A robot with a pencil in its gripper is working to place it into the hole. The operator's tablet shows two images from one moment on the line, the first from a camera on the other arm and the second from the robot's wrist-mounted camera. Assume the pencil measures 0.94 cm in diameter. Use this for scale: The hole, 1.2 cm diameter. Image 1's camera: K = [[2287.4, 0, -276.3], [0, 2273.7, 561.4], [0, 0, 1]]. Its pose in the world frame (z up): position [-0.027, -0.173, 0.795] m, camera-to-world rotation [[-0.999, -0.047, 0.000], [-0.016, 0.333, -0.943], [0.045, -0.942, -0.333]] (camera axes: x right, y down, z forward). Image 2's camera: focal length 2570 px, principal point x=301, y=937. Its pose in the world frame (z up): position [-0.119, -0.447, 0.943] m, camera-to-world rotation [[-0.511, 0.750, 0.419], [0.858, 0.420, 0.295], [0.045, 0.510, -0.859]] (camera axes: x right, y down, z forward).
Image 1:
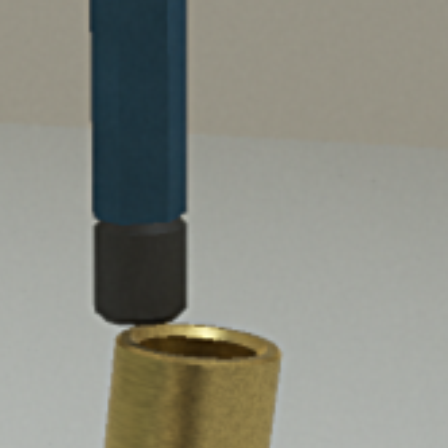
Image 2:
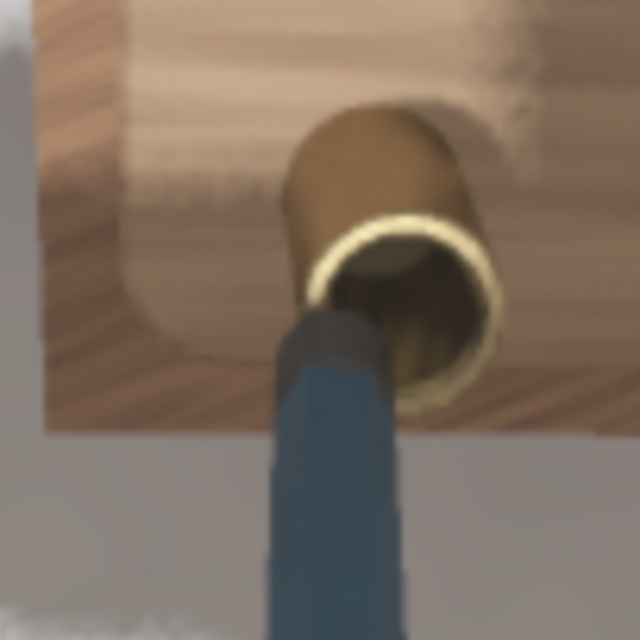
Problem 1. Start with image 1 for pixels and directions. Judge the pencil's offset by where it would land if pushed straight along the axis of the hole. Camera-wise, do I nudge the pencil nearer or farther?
nearer

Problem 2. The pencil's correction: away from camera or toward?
Toward the camera.

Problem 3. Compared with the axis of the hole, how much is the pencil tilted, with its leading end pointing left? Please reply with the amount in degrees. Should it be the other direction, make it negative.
-6

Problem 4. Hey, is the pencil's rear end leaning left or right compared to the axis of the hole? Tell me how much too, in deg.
left, 6 degrees
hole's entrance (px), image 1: x=198, y=341
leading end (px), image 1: x=140, y=317
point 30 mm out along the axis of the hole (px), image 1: x=233, y=41
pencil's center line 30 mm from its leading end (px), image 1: x=138, y=20
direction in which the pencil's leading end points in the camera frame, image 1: [0.07, 0.94, 0.34]
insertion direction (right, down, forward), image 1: [-0.04, 0.94, 0.33]
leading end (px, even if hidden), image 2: x=333, y=361
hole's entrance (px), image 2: x=403, y=316
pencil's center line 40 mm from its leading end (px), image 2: x=335, y=609
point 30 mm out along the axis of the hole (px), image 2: x=437, y=447
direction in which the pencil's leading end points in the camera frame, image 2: [0.01, -0.60, 0.80]
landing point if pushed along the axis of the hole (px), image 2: x=332, y=355
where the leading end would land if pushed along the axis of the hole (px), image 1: x=139, y=331

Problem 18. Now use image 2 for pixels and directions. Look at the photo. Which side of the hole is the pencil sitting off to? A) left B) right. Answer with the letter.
A

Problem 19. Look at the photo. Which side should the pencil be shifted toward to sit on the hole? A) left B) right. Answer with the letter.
B
